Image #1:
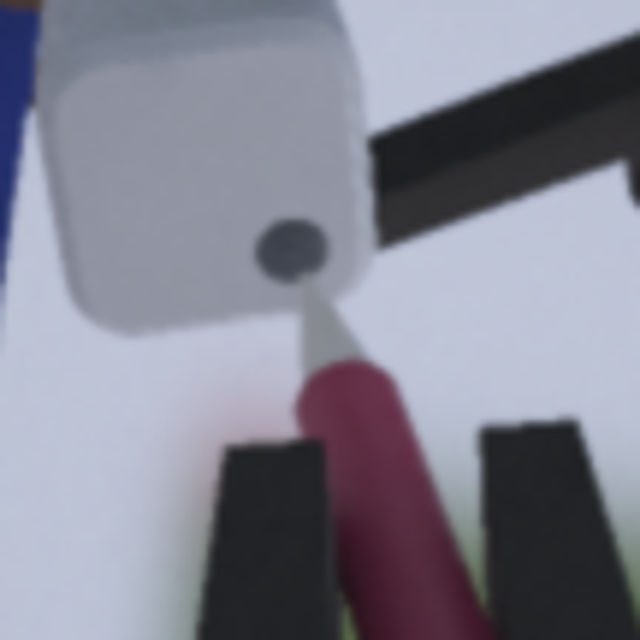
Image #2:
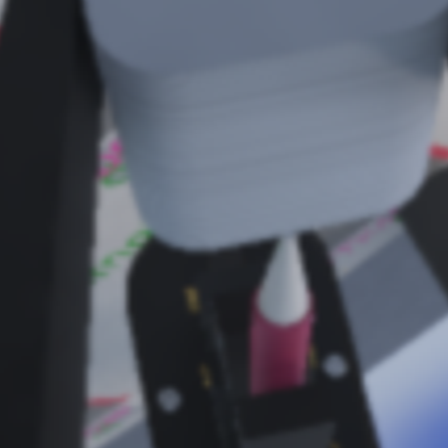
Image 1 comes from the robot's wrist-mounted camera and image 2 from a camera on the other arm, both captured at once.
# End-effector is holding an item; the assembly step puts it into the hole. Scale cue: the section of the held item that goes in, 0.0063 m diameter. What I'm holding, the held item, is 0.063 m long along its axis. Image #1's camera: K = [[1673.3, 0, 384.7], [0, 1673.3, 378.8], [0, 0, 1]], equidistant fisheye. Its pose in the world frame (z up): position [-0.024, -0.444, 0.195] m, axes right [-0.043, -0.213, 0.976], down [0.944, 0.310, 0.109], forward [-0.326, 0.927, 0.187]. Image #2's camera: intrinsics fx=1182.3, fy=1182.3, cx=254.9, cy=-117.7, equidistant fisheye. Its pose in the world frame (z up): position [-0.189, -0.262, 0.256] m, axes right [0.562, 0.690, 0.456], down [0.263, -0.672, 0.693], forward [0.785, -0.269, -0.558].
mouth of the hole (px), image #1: (292, 251)
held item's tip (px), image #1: (306, 279)
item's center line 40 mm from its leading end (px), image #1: (404, 577)
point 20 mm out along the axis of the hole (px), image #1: (318, 371)
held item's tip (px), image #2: (288, 234)
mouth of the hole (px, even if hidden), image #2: (346, 157)
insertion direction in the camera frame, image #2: [-0.03, -0.66, -0.75]
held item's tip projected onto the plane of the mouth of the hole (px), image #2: (287, 170)
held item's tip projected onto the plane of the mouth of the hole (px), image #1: (286, 190)
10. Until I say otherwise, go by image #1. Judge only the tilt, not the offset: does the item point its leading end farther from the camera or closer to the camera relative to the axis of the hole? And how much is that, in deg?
farther, 3 degrees
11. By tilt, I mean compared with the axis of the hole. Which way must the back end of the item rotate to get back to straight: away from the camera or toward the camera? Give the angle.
Away from the camera, 3°
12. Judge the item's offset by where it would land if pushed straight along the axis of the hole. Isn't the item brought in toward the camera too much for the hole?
Yes
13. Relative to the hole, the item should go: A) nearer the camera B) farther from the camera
B
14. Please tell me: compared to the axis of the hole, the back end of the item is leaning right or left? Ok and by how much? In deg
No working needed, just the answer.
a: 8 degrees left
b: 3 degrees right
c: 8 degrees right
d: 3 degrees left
b
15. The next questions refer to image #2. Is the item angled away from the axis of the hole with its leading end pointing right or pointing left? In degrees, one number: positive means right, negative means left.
2
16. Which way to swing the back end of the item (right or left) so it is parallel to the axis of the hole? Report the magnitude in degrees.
right, 2 degrees
